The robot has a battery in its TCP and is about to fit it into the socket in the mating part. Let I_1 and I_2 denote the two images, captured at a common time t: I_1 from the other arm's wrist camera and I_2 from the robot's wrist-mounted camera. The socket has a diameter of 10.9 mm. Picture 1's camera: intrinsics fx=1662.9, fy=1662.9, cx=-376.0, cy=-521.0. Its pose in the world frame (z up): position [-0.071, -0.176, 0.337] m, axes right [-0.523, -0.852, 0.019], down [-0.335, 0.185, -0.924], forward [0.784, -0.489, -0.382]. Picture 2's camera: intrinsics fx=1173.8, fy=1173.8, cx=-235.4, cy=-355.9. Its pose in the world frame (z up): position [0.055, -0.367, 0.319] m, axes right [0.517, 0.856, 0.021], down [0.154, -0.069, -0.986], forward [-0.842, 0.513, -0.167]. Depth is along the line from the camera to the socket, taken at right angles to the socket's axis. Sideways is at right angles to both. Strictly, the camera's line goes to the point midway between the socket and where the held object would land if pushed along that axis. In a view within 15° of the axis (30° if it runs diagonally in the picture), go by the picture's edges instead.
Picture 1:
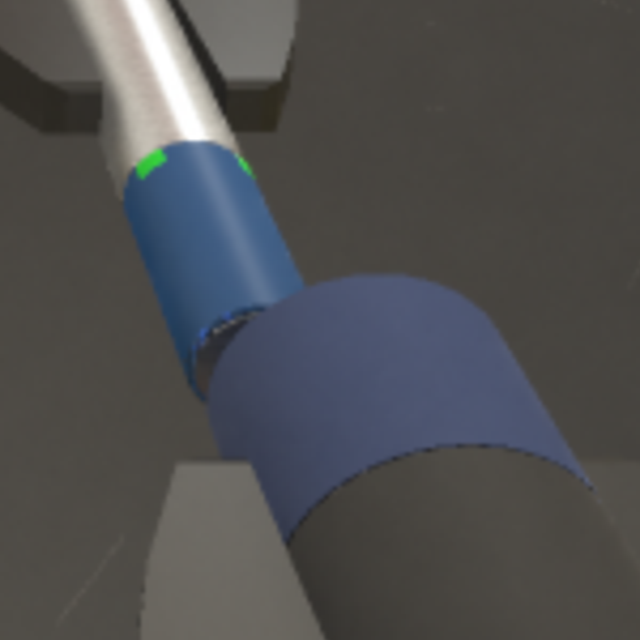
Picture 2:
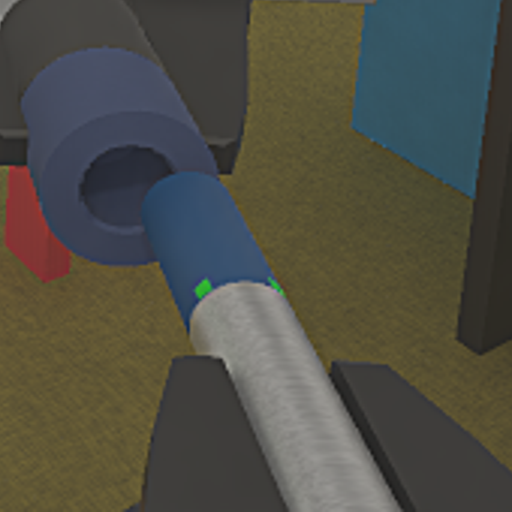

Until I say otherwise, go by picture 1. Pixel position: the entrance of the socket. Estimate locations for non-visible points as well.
(357, 391)
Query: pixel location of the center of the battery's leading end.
(261, 366)
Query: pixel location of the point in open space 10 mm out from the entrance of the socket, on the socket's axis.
(302, 279)
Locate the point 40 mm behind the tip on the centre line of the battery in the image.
(111, 12)
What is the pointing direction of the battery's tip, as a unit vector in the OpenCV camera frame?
[-0.01, 0.33, -0.94]
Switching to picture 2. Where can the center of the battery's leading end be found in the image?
(185, 209)
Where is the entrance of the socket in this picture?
(129, 190)
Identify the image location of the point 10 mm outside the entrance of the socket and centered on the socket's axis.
(156, 252)
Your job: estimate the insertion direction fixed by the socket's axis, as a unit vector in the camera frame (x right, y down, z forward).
[0.01, -0.22, 0.98]
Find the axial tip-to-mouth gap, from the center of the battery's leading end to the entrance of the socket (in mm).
2.4 mm
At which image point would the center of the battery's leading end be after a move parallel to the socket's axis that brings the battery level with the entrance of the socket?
(178, 194)
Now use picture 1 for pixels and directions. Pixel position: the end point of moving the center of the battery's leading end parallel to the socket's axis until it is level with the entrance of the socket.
(273, 395)
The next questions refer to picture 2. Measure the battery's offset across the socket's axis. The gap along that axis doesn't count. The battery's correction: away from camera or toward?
Toward the camera.
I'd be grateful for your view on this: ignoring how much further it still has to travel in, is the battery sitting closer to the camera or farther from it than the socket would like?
farther
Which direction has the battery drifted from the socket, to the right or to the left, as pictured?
It has drifted to the right.
